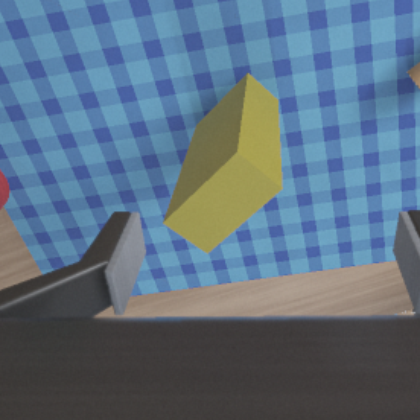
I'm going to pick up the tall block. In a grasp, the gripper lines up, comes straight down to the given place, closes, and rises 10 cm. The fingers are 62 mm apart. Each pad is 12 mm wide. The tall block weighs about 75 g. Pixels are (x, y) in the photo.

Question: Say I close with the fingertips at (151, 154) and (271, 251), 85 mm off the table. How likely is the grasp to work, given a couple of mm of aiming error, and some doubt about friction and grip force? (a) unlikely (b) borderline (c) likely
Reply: b
